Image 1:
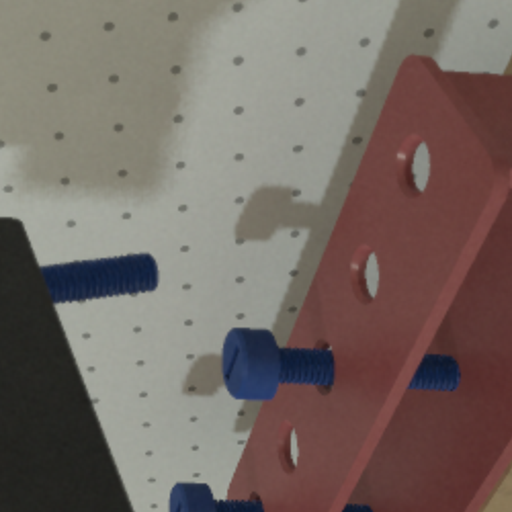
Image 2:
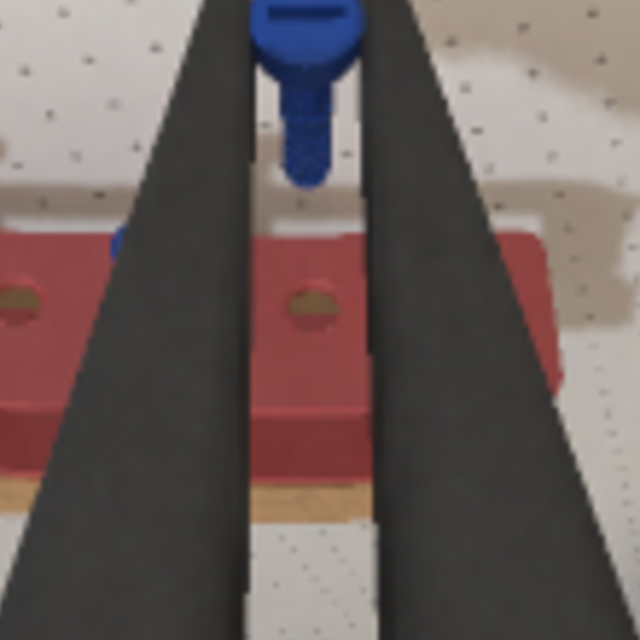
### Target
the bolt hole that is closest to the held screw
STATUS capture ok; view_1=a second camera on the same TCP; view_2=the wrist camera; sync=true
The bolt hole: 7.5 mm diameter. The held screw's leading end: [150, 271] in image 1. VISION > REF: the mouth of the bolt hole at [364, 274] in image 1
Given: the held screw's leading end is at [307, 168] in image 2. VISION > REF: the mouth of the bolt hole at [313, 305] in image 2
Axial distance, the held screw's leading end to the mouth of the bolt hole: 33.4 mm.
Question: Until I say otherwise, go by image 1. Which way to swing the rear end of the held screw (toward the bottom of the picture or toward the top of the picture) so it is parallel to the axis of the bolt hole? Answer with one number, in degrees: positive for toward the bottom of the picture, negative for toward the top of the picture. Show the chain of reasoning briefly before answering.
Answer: Tip at [150, 271]
10 mm back along its center line: [88, 279]
If it were straight, that would be at [84, 268]
The difference has a component of 11.2 px toward the bottom of the picture
At about 6.85 px/mm, that's 11.2 / 6.85 = 1.6 mm
Its rear end leans asin(1.6 / 10) = 9° that way, so its tip points toward the top of the picture
Final answer: -9
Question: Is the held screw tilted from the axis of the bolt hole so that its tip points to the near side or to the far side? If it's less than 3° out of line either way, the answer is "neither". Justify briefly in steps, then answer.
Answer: If it were straight, the held screw would be seen about 75° from end-on
It's seen about 65° from end-on
Its rear end leans 75 - 65 = 10° to the near side, so its tip points to the far side
Final answer: far side
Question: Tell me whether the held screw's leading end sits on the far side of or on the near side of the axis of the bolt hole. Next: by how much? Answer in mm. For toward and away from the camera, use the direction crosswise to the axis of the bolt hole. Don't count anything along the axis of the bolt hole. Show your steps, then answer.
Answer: Image 1: tip at [150, 271], bolt hole at [364, 274]
Image 2: tip at [307, 168], bolt hole at [313, 305]
Let g be the gap along the axis, d the offset away from image 1's camera, and s the offset downward in image 1
s ≈ 1.3 mm
In image 1 it looks 29.9 mm out along the axis: 0.9 g + 0.44 d = 29.9
In image 2 it looks -0.7 mm across the axis (right is positive): -0.7 d - 0.72 s = -0.7
Solving: g = 33.4 mm, d = -0.3 mm
Final answer: 0.3 mm to the near side
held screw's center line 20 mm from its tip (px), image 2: [306, 93]
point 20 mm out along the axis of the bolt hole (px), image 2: [313, 224]
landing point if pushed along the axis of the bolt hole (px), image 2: [308, 312]
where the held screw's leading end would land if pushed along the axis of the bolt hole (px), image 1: [365, 282]
